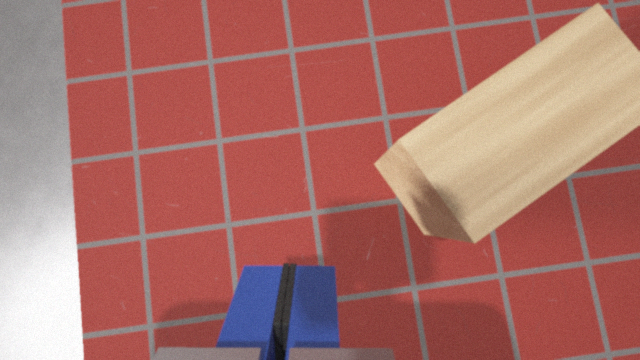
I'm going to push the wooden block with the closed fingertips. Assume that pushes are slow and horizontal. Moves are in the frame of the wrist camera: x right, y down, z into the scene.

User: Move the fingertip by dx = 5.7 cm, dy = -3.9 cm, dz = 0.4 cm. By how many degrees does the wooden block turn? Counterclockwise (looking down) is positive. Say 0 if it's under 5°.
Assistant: 0

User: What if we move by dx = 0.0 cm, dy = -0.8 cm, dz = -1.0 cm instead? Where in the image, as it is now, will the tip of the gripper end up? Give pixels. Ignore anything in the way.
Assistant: (288, 275)
